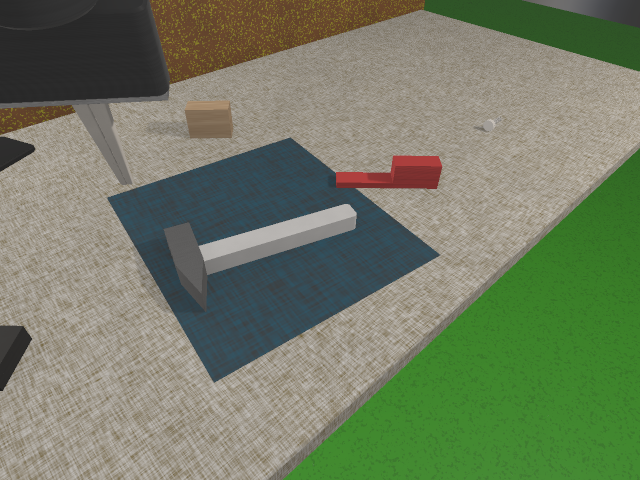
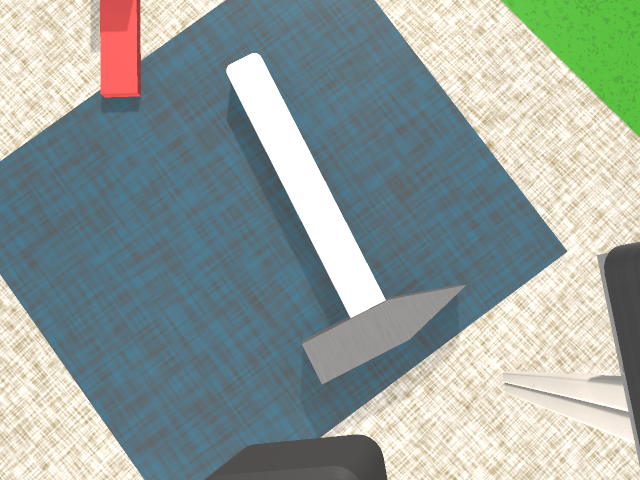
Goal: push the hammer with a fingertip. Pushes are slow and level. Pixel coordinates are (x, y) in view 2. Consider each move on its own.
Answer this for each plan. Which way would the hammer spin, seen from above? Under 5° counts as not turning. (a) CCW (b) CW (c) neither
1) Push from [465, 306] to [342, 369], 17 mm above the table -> c
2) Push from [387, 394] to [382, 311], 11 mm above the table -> a
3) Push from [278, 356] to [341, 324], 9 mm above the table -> c
